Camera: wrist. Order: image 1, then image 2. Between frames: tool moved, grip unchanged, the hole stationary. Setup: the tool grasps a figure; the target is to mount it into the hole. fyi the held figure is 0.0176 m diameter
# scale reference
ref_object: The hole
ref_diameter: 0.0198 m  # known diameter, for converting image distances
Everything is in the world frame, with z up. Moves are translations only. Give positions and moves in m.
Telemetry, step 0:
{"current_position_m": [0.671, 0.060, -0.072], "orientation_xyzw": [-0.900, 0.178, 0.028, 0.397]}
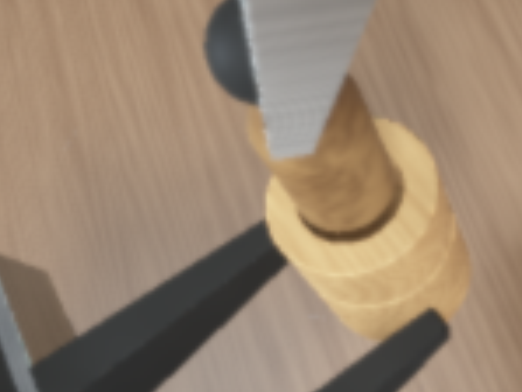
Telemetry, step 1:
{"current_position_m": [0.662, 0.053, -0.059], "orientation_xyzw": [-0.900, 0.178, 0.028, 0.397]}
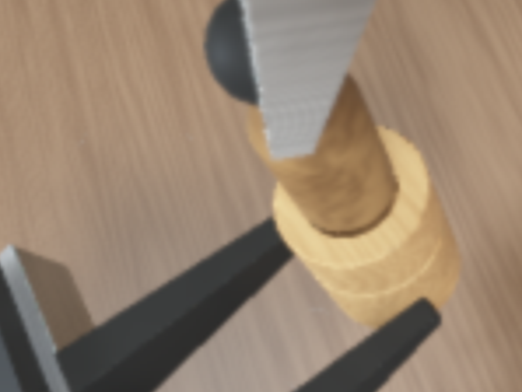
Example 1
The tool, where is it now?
[0.662, 0.053, -0.059]

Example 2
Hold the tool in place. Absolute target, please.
[0.662, 0.053, -0.059]
